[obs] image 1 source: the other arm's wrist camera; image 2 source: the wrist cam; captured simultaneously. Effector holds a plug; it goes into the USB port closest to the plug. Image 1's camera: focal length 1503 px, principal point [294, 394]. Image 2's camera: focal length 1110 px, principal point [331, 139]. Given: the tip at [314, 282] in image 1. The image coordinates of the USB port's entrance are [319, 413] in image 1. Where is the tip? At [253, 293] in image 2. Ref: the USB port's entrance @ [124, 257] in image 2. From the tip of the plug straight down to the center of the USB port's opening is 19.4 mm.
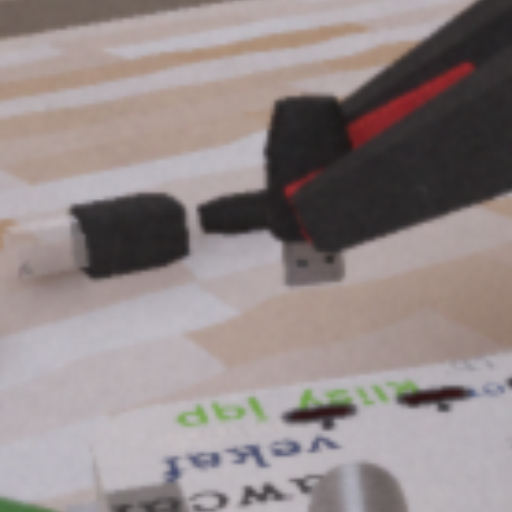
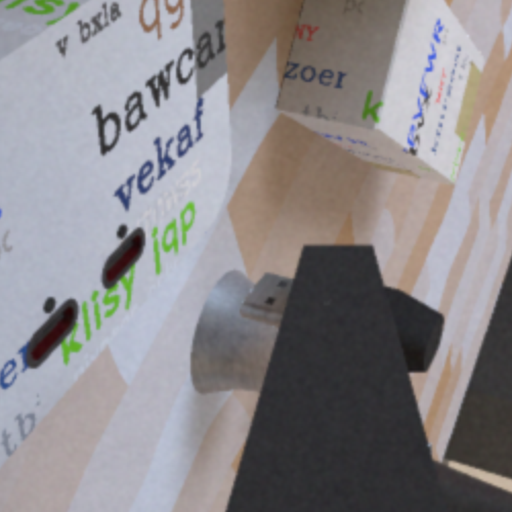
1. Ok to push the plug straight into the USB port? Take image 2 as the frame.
Yes. It's lined up and straight, so slide it straight in.
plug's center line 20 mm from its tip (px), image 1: [307, 135]
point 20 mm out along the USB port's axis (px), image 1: [313, 278]
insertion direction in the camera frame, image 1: [0.05, 0.91, 0.42]
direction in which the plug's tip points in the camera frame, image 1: [0.05, 0.91, 0.42]
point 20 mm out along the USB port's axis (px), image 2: [257, 294]
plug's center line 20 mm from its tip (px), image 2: [399, 333]
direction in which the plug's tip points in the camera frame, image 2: [-0.92, -0.20, 0.33]
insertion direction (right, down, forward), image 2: [-0.92, -0.20, 0.33]
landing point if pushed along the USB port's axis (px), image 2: [123, 258]
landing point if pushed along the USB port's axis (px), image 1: [320, 413]
